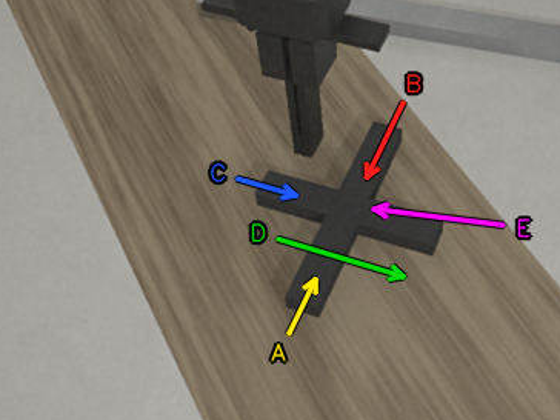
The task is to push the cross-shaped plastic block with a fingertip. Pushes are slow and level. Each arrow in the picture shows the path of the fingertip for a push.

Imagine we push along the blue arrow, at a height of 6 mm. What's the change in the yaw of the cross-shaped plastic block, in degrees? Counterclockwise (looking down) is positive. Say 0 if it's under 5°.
0
